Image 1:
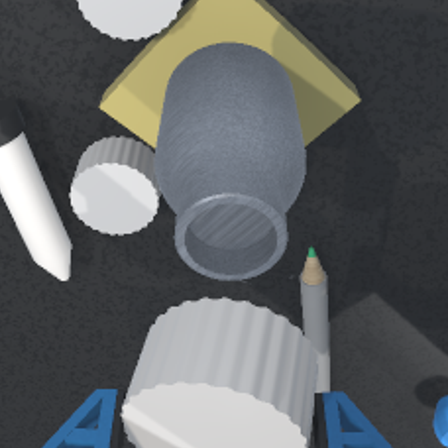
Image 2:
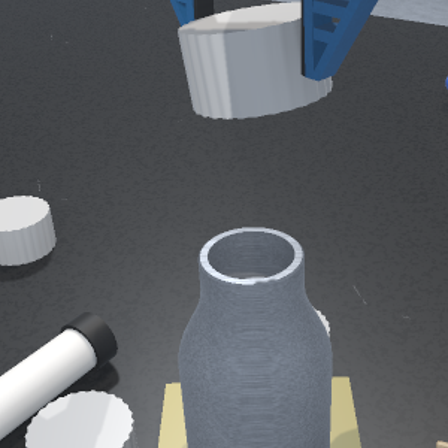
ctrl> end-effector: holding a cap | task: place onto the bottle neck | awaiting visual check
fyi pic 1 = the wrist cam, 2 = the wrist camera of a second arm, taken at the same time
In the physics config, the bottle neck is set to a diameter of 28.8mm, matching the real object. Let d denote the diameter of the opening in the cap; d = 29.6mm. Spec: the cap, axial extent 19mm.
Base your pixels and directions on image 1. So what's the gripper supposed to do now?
Swing the cap's tail end 10.4° to the right, pivoting on its leading end. Move the cap 6.0 mm further from the camera. Then slide it straight on.
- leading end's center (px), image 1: (231, 359)
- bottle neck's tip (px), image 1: (231, 240)
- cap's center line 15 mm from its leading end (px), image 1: (216, 422)
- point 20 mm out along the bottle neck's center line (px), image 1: (231, 297)
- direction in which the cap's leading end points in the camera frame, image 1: [0.20, -0.69, 0.70]
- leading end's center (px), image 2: (262, 96)
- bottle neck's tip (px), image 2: (251, 254)
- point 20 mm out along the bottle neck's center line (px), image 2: (248, 188)
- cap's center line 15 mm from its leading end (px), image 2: (252, 34)
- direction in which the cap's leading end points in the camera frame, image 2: [0.15, 0.90, 0.41]
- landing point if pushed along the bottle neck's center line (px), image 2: (266, 245)
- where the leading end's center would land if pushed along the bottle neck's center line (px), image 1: (230, 222)

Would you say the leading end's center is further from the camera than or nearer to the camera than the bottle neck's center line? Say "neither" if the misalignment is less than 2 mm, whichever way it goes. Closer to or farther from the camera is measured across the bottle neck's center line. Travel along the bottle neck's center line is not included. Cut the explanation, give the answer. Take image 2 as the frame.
further
